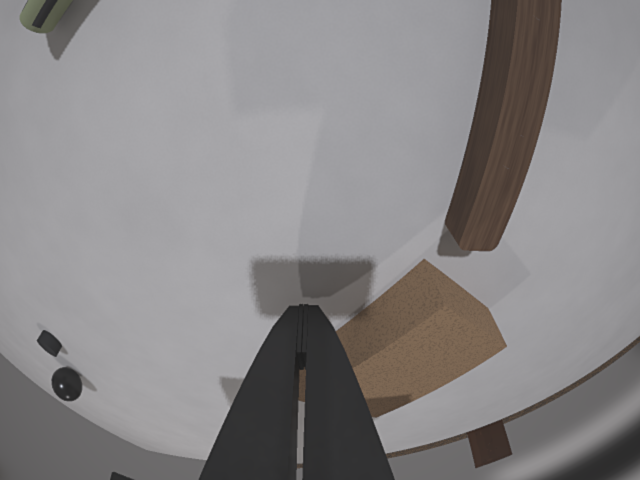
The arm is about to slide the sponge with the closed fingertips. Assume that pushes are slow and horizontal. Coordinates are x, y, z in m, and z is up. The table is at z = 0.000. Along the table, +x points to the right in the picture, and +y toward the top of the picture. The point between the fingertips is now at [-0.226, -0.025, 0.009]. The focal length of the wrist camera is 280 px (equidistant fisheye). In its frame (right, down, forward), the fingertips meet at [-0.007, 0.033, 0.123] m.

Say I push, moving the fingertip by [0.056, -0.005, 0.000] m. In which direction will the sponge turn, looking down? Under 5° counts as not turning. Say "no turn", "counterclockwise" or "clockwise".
clockwise

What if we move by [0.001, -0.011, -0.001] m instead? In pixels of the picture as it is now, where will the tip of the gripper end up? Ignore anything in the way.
[307, 326]

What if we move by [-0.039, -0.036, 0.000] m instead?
[237, 352]

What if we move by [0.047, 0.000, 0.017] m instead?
[414, 341]

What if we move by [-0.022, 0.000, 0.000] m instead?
[256, 312]

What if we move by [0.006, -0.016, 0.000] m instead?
[319, 333]
